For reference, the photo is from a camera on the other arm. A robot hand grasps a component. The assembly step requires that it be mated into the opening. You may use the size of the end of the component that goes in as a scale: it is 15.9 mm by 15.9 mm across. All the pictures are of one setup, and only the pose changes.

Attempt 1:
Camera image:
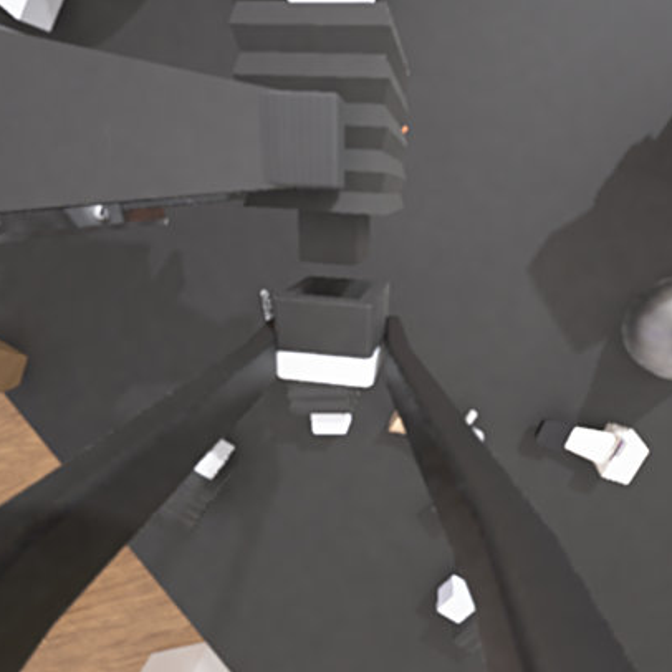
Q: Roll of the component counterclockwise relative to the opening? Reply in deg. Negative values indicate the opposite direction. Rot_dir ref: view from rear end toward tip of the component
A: 0
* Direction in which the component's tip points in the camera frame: [-0.05, 0.95, 0.30]

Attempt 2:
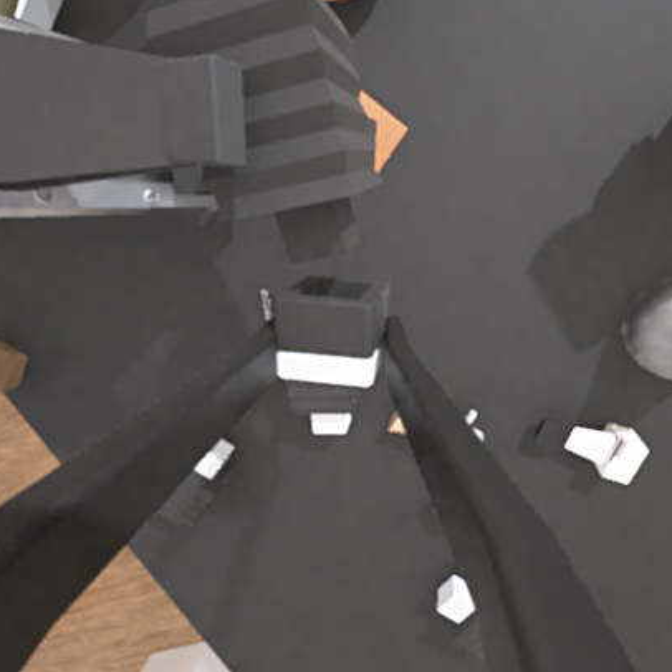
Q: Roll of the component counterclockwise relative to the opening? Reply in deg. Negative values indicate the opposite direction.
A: 1
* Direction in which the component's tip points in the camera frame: [0.20, 0.91, 0.36]

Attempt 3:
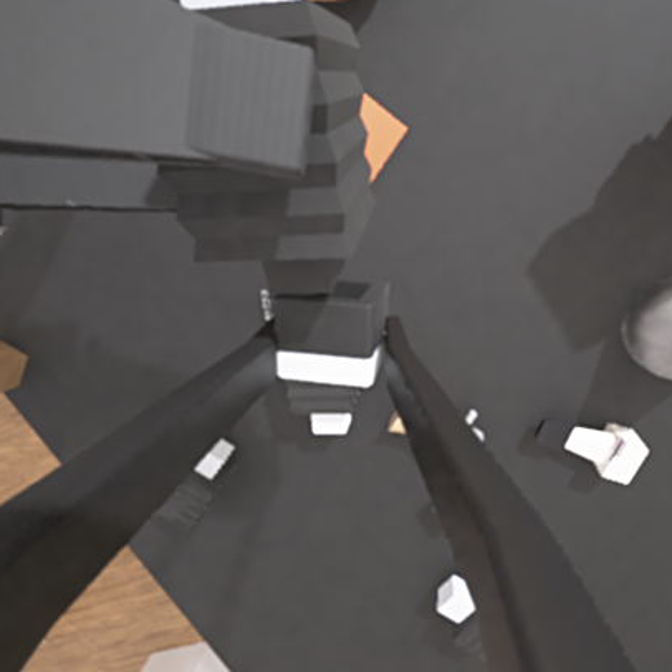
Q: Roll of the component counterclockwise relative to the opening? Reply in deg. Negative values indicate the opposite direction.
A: 3
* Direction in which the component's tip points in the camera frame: [0.06, 0.85, 0.53]
